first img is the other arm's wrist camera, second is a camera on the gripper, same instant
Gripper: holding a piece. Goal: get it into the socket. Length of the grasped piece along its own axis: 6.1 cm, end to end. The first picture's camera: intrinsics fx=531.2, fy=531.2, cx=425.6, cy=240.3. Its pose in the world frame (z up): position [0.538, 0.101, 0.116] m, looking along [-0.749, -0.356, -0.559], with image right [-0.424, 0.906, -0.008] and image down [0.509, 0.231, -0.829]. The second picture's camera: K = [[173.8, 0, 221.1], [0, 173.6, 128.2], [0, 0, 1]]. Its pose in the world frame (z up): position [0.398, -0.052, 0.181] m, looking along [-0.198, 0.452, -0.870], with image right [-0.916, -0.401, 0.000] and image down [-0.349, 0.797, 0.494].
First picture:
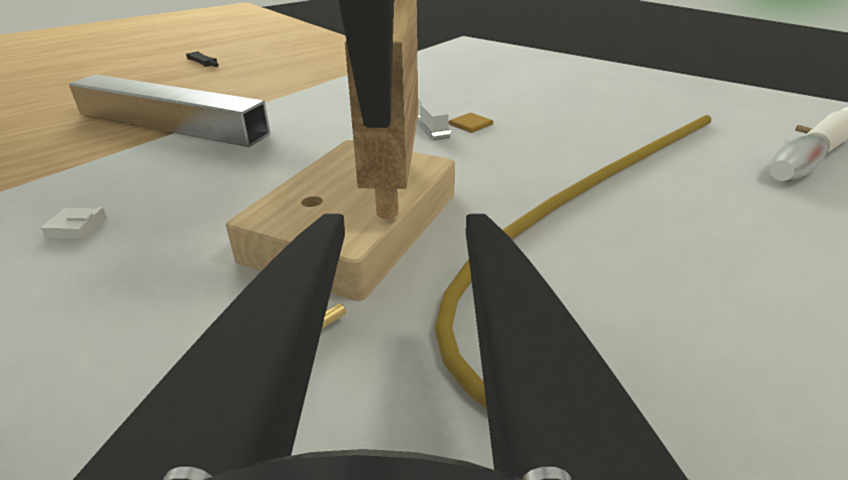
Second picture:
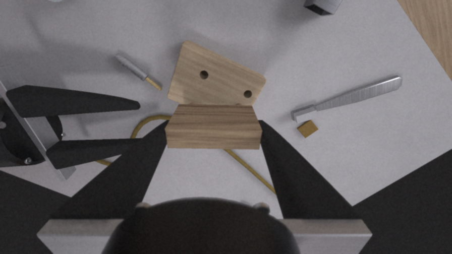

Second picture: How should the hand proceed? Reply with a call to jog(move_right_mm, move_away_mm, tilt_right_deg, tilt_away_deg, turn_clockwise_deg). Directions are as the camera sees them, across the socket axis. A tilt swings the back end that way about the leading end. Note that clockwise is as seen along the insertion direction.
jog(10.2, -21.1, 0, 0, 22)
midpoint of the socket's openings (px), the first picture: (344, 176)
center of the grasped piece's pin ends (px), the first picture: (393, 184)
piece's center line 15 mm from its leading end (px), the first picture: (392, 148)
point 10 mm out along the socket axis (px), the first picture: (342, 153)
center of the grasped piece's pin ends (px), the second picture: (215, 106)
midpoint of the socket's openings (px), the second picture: (226, 84)
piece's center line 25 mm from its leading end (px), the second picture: (215, 117)
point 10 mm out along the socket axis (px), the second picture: (226, 87)
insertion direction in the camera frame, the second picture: [0.00, -0.49, 0.87]
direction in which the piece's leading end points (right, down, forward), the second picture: [0.00, -0.49, 0.87]
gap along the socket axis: 1.9 mm
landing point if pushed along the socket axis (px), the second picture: (215, 105)
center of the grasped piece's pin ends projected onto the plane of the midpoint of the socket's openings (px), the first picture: (394, 188)
